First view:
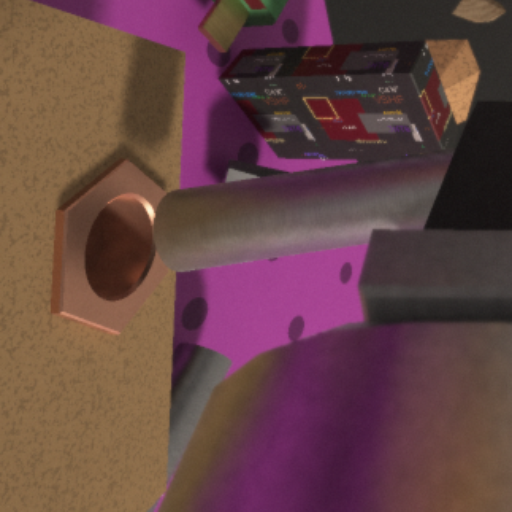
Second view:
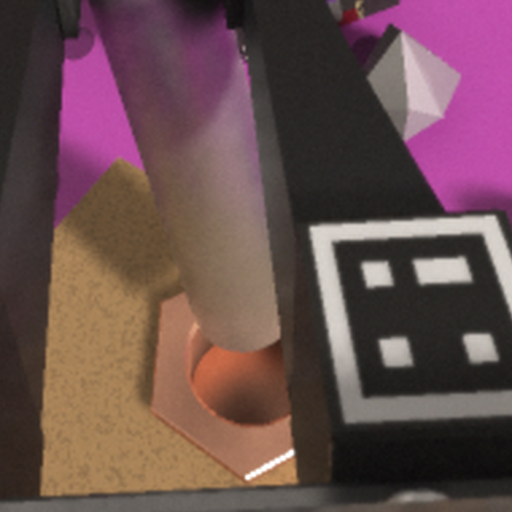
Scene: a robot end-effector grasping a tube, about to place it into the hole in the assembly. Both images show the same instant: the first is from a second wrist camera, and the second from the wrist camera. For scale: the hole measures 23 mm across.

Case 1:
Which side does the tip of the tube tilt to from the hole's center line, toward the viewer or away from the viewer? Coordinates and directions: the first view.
away
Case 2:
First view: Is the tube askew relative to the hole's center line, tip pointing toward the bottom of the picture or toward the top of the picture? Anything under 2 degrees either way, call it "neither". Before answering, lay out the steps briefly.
Tip at x=180, y=230
50 mm back along its center line: x=383, y=199
If it were straight, that would be at x=386, y=232
The difference has a component of 32.6 px toward the top of the picture
At about 4.13 px/mm, that's 32.6 / 4.13 = 7.9 mm
Its back end leans asin(7.9 / 50) = 9° that way, so its tip points toward the bottom of the picture
So: down
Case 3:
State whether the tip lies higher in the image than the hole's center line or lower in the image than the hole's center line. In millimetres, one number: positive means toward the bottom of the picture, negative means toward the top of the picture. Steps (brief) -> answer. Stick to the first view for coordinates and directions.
Tip at x=180, y=230, hole at x=124, y=246
Gap along the axis ≈ 10.5 mm
Pushed straight in, it lands at x=137, y=229
Its miss has a component of 16.6 px toward the top of the picture
Scale that way ≈ 4.32 px/mm
Offset = 16.6 / 4.32 = 3.8 mm
So: -3.8
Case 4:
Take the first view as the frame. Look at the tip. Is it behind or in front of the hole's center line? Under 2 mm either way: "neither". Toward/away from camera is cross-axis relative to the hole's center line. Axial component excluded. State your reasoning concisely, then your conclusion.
The first view: tip at x=180, y=230, hole at x=124, y=246
The second view: tip at x=244, y=301, hole at x=248, y=358
Let g be the gap along the axis, d the offset away from the first view's camera, and s the offset downward in the first view
s ≈ -3.8 mm
In the first view it looks 10.6 mm out along the axis: 0.83 g + 0.55 d + 0.01 s = 10.6
In the second view it looks -0.5 mm across the axis (right is positive): 0.66 d + 0.75 s = -0.5
Solving: g = 10.5 mm, d = 3.6 mm
So: behind
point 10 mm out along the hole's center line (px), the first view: x=168, y=246
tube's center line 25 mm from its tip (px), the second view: x=219, y=213
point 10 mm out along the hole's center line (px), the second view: x=247, y=329
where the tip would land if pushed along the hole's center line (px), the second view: x=245, y=331
